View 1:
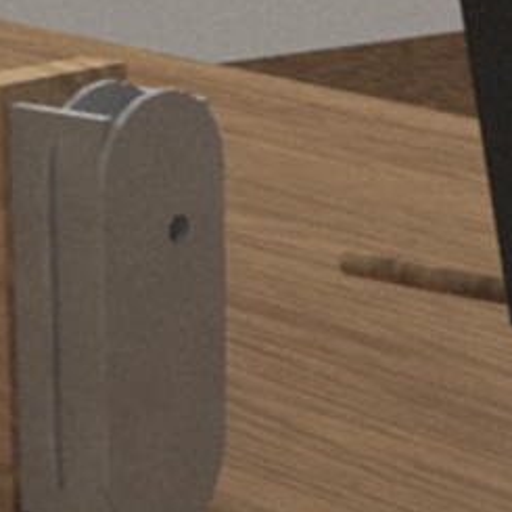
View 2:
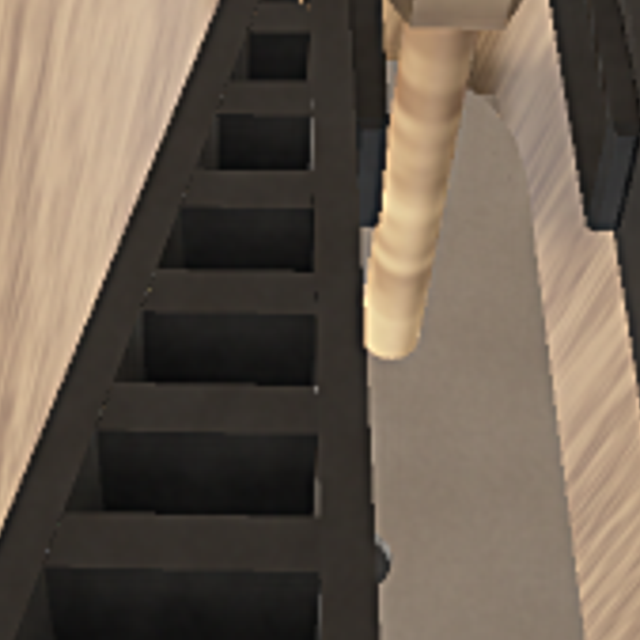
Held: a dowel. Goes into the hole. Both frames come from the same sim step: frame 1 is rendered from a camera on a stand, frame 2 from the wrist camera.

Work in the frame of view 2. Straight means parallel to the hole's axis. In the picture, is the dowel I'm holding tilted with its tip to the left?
Yes
